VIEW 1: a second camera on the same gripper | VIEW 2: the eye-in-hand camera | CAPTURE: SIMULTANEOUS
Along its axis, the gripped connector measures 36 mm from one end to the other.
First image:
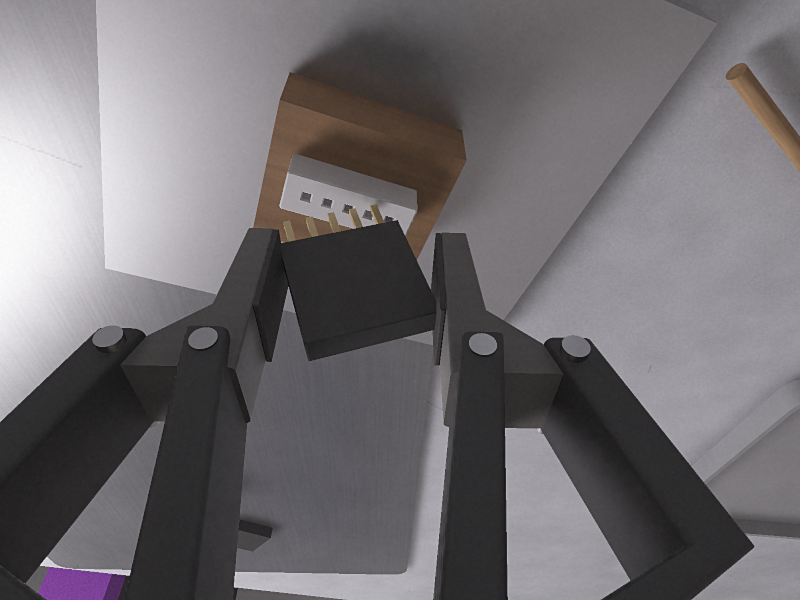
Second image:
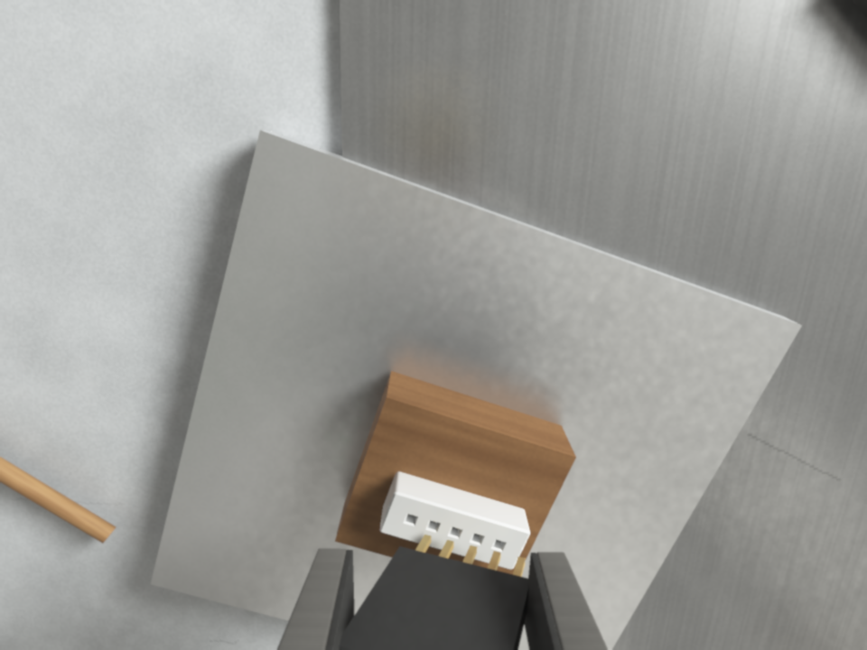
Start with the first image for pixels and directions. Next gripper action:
Swing the gripped connector's rear end 20° to the left and 2° nearer to the camera, pivoting on its tip. Turn it 18° clockwise, as seen from its rear end. Shift the gripped connector 0.38 cm to the right. Then push it straight in.
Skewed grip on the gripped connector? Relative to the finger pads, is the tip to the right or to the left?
left
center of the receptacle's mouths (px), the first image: [348, 209]
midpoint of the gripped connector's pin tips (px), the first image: [330, 215]
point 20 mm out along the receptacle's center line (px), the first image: [341, 265]
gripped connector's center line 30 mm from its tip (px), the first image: [367, 314]
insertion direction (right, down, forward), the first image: [0.01, -0.70, 0.71]
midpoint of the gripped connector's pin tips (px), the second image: [473, 549]
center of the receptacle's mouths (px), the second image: [455, 532]
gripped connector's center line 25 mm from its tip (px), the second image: [435, 636]
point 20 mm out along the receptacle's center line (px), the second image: [459, 607]
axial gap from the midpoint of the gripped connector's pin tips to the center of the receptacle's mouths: 0.38 cm
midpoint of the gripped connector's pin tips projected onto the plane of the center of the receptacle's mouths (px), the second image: [472, 536]
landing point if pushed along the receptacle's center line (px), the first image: [332, 205]
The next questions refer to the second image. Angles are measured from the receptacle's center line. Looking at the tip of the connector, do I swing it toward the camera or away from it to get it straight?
Toward
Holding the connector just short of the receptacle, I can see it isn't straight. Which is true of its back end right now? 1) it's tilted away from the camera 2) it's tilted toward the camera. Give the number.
2
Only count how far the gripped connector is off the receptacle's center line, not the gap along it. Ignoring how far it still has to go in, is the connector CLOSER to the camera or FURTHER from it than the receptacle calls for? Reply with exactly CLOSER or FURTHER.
FURTHER
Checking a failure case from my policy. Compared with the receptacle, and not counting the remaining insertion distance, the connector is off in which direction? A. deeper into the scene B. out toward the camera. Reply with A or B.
A
